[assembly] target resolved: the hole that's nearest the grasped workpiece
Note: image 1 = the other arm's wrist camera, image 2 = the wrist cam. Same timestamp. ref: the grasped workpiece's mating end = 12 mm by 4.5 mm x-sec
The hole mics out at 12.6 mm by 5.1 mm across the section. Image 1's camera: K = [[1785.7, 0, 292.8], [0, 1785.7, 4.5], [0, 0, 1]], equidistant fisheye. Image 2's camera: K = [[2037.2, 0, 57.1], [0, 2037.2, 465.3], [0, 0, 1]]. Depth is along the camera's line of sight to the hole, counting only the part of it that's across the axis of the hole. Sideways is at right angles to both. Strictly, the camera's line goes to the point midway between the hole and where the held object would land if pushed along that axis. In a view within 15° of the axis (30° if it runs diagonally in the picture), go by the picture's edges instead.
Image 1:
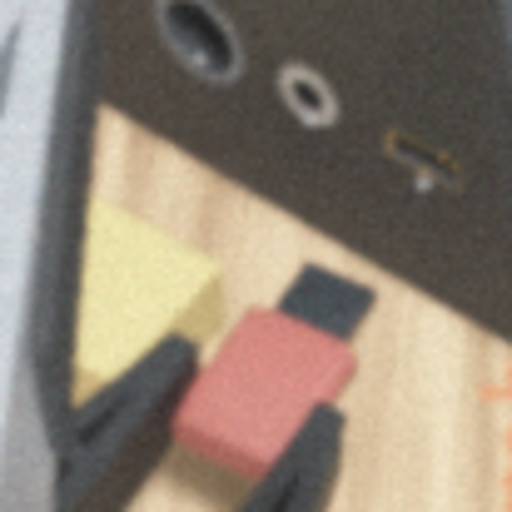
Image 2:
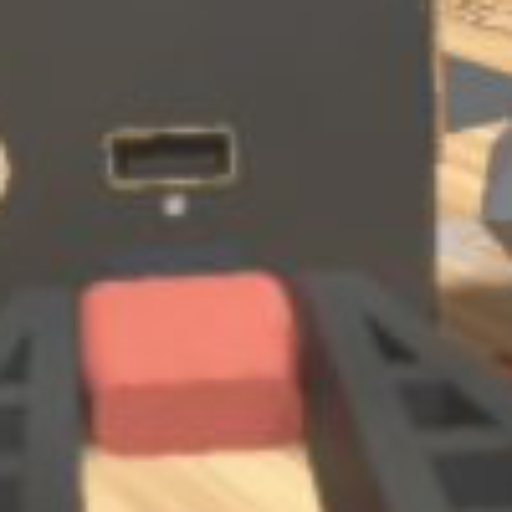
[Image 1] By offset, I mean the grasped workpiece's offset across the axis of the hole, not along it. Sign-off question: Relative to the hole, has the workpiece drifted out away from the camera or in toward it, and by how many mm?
Out away from the camera, 1.3 mm
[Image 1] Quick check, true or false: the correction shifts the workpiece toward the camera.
True
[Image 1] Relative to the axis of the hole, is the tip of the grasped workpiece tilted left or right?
left
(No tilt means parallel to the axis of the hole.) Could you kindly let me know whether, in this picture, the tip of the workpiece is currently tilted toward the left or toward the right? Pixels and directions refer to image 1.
The tip is tilted toward the left.
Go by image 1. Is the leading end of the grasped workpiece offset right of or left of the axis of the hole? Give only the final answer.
right
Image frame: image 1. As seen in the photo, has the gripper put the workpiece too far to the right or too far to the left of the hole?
It has put it too far to the right.
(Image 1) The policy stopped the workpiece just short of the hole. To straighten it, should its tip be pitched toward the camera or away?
Its tip should be pitched toward the camera.
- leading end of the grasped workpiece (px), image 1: (341, 282)
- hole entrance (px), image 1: (425, 160)
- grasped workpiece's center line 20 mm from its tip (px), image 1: (275, 377)
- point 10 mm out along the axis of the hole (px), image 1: (386, 198)
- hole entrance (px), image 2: (170, 156)
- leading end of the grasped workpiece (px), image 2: (174, 268)
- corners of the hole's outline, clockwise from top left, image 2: (109, 136), (228, 130), (232, 177), (113, 182)
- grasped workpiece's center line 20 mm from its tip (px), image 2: (186, 348)
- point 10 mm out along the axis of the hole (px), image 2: (159, 187)
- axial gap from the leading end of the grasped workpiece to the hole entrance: 0.0252 m
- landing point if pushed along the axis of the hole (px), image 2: (201, 183)
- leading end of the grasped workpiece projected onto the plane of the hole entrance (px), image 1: (440, 182)
